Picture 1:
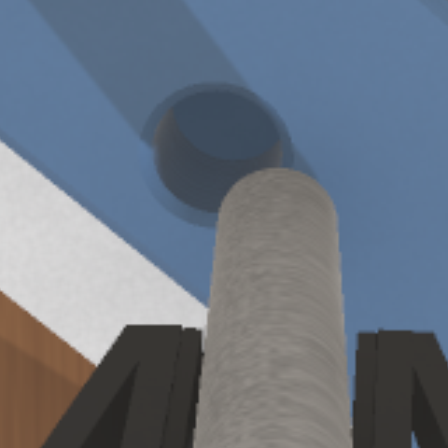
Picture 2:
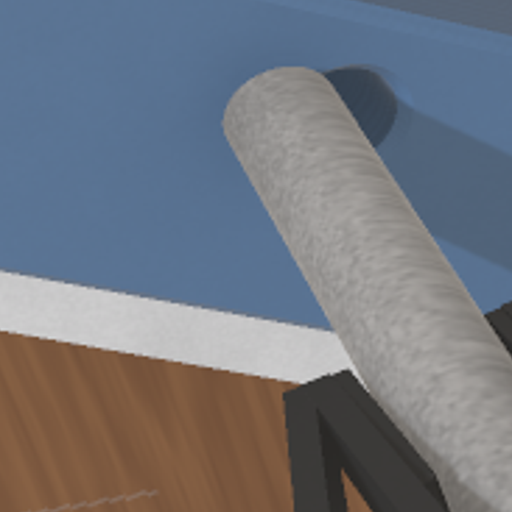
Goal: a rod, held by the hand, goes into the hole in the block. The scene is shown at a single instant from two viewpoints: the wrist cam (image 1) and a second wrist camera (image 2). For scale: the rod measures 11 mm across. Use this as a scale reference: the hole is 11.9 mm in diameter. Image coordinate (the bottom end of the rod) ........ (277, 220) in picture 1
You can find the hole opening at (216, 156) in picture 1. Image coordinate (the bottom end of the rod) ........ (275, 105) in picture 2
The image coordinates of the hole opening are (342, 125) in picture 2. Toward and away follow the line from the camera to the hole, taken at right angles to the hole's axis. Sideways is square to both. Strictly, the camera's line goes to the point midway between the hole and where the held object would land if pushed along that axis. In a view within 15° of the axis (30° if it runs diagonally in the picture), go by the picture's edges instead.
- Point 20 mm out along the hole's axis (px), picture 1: (192, 233)
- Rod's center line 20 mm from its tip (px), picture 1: (276, 296)
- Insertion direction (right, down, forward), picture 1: [-0.03, -0.31, 0.95]
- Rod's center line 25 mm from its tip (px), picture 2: (375, 270)
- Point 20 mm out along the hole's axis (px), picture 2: (438, 243)
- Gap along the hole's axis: 0.5 mm
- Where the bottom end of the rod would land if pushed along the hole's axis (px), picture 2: (273, 103)
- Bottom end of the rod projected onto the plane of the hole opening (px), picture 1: (278, 218)
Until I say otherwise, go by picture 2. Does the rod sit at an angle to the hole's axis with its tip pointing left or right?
Right
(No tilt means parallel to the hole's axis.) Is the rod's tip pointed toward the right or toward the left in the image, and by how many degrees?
Toward the right, 4°
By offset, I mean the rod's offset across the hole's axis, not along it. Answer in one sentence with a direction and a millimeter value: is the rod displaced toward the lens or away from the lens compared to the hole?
It is displaced 7.3 mm toward the lens.
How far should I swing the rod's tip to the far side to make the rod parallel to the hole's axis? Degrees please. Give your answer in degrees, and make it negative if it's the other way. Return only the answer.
+1
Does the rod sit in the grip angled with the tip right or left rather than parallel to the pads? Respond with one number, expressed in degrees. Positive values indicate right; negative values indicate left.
+4
